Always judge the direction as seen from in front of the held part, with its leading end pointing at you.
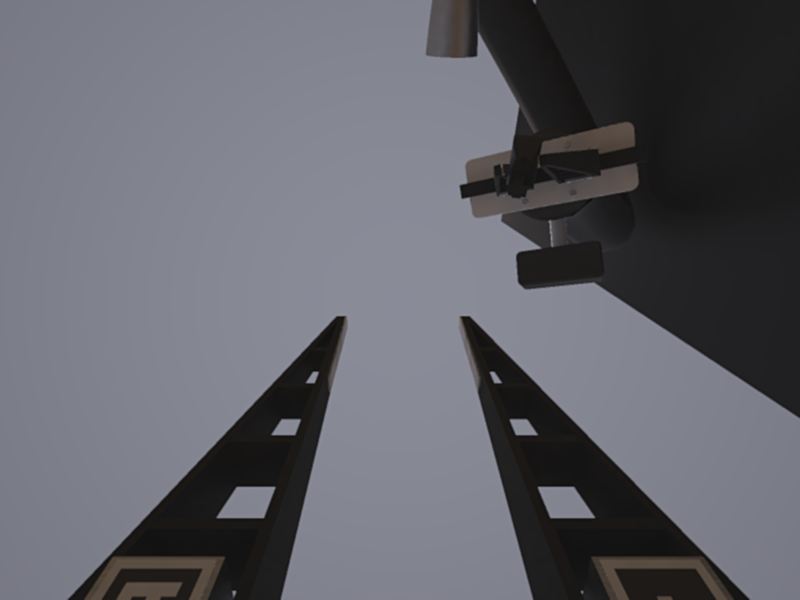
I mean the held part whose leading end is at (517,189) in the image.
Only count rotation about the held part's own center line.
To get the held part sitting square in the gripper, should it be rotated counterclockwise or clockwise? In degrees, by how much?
Counterclockwise, 19°

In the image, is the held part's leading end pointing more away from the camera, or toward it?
Toward

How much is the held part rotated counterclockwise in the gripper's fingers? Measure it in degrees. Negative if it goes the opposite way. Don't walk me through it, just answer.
-19
